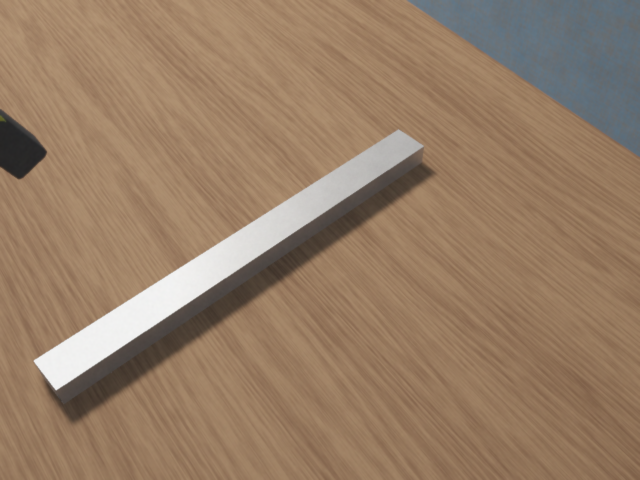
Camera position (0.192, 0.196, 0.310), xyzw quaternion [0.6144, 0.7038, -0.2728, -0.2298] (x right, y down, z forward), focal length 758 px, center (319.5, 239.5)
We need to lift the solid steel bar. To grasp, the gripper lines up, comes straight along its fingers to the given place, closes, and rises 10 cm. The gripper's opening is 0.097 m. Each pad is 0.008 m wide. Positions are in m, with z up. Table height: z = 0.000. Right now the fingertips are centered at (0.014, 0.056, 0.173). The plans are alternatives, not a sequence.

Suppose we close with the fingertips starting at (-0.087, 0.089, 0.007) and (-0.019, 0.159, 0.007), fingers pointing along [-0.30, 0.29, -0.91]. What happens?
It's held firmly, and lifts cleanly.

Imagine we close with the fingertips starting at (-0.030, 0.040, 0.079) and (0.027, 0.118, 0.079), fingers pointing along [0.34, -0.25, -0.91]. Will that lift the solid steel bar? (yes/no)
no

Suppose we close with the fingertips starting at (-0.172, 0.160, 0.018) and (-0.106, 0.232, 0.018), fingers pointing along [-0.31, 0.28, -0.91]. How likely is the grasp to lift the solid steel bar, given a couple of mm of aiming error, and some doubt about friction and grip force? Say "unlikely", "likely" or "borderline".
unlikely
